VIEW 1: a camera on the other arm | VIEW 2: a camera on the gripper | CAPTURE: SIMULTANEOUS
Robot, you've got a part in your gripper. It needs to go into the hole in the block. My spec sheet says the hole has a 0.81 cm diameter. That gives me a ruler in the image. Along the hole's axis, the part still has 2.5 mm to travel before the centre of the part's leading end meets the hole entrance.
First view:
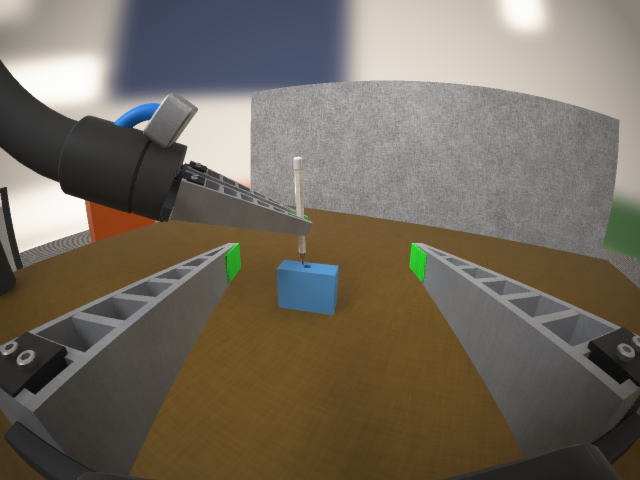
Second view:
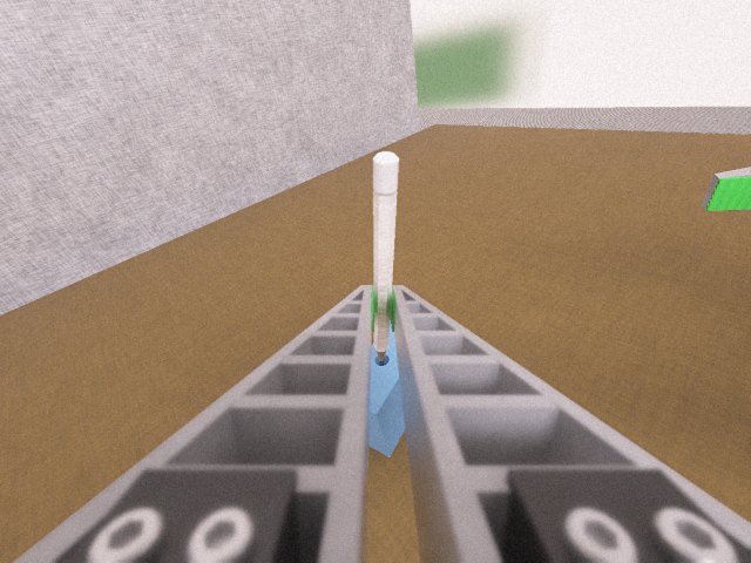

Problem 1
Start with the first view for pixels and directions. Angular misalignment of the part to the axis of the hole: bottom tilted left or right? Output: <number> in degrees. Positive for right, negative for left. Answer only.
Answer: +3.0
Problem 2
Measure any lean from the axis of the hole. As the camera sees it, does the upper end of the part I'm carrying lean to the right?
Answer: No
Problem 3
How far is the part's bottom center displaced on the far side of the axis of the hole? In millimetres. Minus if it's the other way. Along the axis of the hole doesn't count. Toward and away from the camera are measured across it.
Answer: -1
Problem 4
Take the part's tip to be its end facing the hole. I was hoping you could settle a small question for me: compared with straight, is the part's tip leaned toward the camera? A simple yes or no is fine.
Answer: No
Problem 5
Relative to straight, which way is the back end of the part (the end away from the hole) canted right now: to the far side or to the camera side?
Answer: Camera side
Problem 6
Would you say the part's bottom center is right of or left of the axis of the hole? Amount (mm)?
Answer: Left, 4 mm
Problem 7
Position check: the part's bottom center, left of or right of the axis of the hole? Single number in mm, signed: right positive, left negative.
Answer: -4
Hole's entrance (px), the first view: (307, 266)
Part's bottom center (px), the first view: (303, 264)
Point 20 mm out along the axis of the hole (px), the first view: (307, 248)
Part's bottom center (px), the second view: (380, 363)
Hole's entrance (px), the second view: (382, 359)
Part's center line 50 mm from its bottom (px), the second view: (382, 300)
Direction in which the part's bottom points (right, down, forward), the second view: [0.00, 0.72, 0.69]
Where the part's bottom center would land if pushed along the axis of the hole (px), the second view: (381, 366)
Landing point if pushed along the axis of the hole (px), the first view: (303, 266)
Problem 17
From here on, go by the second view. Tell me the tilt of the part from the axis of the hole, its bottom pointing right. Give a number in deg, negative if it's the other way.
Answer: -8.3
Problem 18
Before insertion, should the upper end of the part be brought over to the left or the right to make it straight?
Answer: left
